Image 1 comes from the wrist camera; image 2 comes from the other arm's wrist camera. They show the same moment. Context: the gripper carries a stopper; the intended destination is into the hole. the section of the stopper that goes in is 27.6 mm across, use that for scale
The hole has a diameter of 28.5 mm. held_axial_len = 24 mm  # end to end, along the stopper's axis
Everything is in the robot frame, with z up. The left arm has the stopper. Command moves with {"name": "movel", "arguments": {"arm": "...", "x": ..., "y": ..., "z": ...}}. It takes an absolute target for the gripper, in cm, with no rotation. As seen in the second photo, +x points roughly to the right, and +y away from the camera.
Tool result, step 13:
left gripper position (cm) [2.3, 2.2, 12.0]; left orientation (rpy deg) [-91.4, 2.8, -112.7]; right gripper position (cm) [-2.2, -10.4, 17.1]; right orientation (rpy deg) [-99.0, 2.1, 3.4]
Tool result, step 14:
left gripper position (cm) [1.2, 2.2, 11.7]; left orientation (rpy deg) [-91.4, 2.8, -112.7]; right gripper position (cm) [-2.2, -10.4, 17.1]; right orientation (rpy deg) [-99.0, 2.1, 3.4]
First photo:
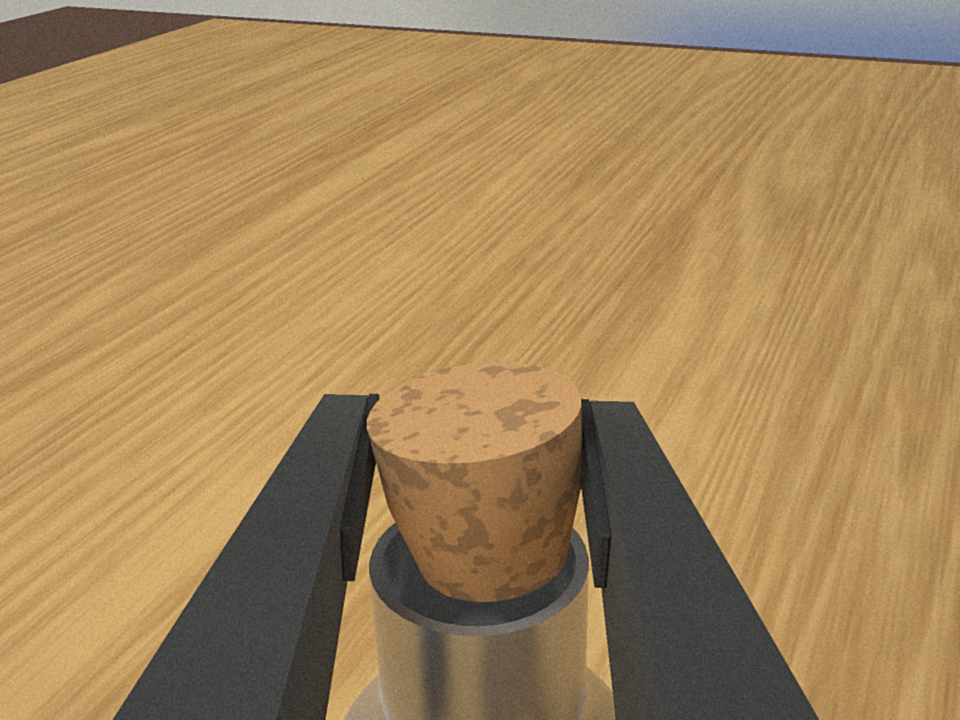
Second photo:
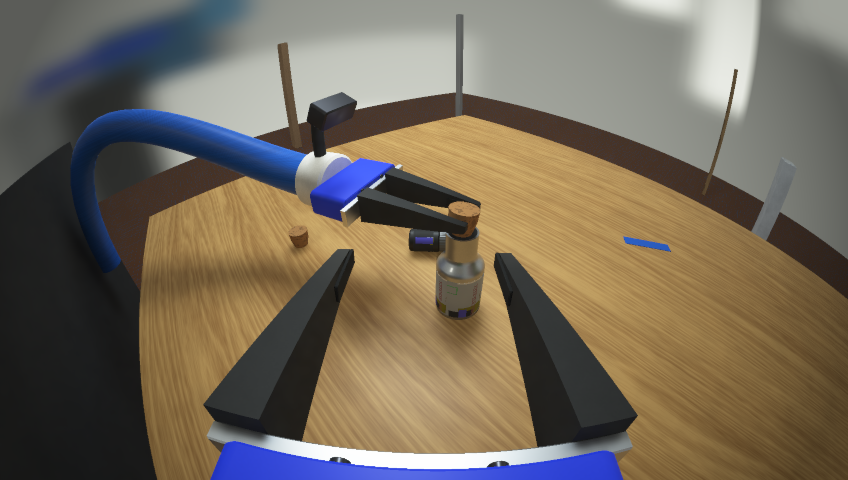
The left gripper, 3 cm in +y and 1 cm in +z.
{"name": "movel", "arguments": {"arm": "left", "x": 1.2, "y": 5.2, "z": 12.7}}

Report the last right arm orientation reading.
[-99.0, 2.1, 3.4]
